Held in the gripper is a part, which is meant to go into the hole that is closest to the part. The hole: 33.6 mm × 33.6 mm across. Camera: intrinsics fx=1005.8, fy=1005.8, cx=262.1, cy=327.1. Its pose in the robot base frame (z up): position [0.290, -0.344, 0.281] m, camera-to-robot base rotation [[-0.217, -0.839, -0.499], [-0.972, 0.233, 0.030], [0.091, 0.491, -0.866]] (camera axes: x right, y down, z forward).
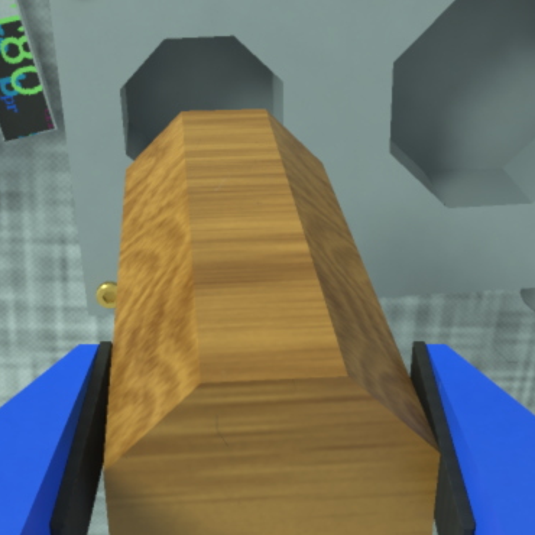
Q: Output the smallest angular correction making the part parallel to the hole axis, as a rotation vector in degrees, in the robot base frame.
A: [0, 0, 0]
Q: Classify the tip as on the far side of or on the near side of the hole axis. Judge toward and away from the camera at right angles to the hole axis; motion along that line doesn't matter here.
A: Far side
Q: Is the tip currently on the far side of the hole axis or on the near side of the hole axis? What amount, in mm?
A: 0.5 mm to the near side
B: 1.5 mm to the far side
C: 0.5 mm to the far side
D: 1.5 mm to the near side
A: B
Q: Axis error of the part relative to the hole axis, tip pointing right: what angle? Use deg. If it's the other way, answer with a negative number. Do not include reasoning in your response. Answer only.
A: 0
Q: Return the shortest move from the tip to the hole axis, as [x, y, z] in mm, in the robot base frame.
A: [1.7, 1.7, 0.0]
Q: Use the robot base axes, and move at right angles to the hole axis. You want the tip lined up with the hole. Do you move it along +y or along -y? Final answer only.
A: +y
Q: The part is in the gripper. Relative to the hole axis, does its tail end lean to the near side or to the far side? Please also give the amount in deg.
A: 0 degrees
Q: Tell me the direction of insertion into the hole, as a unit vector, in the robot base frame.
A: [0.00, 0.00, -1.00]
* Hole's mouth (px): (203, 118)
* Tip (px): (225, 204)
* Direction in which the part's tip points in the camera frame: [-0.09, -0.49, 0.87]
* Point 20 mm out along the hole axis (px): (207, 150)
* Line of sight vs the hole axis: 18 degrees
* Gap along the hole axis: 43.6 mm
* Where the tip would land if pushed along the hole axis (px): (213, 124)
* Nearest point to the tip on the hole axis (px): (213, 197)
